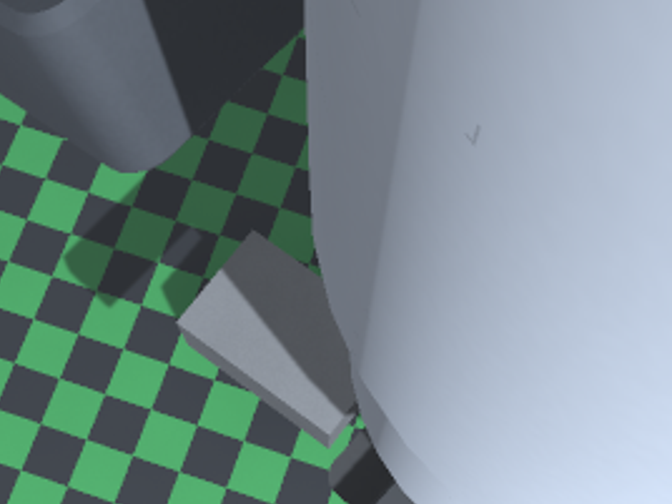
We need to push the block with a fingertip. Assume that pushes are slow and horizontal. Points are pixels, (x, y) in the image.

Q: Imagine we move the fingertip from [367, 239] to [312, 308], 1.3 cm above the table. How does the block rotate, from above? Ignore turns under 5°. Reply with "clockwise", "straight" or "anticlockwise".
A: straight
